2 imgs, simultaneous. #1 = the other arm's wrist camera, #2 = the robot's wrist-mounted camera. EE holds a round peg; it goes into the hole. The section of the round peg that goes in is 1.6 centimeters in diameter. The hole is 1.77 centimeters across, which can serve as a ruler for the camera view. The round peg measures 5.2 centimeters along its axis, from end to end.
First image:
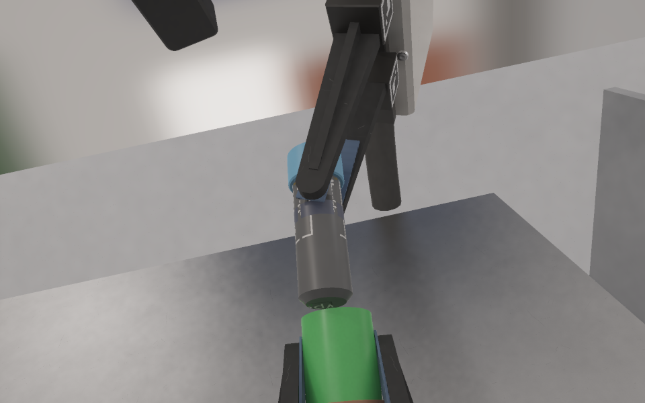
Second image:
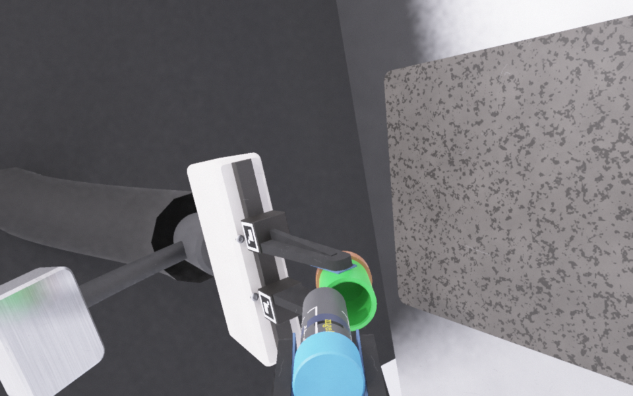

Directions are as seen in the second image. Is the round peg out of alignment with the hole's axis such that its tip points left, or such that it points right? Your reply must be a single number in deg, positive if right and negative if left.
0
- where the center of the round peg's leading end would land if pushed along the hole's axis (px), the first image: x=326, y=310
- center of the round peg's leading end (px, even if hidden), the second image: x=324, y=305
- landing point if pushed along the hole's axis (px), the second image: x=324, y=303
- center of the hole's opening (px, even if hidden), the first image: x=336, y=317
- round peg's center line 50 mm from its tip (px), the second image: x=328, y=381
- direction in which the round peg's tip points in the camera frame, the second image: [0.00, -0.16, 0.99]
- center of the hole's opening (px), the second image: x=348, y=304

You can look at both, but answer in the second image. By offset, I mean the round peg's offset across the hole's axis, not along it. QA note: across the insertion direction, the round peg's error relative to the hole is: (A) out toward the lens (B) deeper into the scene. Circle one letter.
A

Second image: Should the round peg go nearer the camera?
No
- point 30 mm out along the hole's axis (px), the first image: x=328, y=229
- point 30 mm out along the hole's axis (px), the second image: x=355, y=342
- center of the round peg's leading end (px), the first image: x=326, y=303

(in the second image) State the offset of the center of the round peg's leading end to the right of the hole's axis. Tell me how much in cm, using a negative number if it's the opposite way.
-0.90
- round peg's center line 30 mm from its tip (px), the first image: x=318, y=212

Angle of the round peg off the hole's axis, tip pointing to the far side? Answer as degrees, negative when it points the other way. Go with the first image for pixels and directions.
0
